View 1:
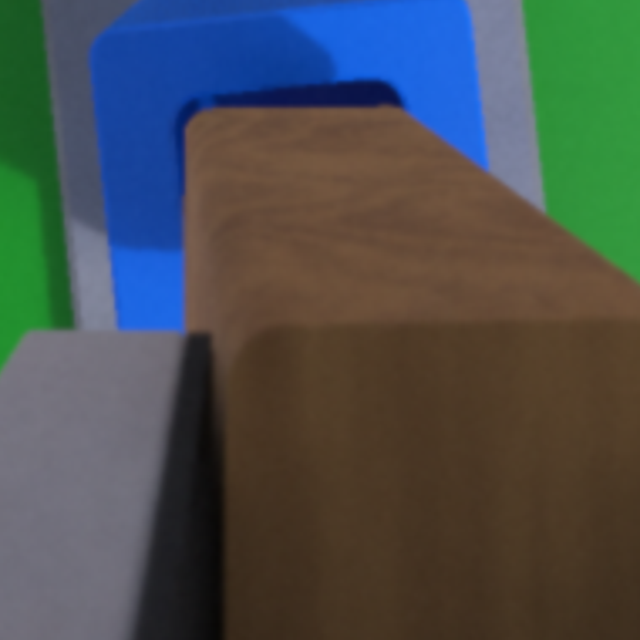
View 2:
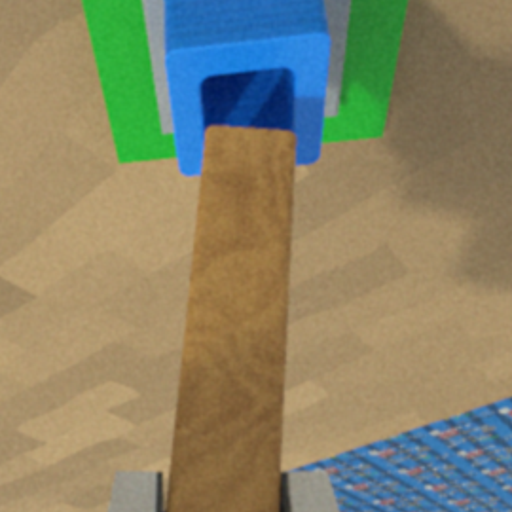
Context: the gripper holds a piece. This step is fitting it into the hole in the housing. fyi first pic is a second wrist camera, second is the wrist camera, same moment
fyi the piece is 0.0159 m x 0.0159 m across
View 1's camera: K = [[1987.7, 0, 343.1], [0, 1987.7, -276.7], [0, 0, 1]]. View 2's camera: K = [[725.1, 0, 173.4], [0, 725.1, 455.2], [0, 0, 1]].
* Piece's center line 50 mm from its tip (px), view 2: x=228, y=412
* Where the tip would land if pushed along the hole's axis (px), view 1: x=307, y=192
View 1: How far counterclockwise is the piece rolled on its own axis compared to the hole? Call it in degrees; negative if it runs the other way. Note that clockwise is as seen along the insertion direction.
-6
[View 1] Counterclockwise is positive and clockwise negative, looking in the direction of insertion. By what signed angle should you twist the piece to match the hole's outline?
+6°
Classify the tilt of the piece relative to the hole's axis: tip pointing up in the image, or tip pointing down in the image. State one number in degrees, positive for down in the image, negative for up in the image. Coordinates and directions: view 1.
4
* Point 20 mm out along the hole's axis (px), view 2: x=255, y=194
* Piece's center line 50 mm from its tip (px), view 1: x=390, y=402
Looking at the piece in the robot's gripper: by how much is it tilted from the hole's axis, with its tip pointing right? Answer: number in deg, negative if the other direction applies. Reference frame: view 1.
-7
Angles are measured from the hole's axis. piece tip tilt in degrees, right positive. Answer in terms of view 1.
-7
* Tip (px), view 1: x=301, y=226
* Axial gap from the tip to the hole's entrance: 11.4 mm
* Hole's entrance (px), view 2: x=248, y=113
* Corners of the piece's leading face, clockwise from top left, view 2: x=205, y=124, x=298, y=131, x=285, y=195, x=202, y=189
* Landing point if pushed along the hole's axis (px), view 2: x=243, y=117
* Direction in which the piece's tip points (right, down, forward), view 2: [0.10, -0.93, 0.35]
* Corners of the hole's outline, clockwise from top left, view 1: x=170, y=100, x=400, y=75, x=425, y=308, x=194, y=332
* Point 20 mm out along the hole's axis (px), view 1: x=284, y=269
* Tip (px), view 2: x=247, y=162
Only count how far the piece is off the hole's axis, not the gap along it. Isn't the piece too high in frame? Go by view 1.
Yes
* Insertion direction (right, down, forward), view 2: [-0.02, -0.91, 0.42]
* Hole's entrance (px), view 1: x=297, y=204
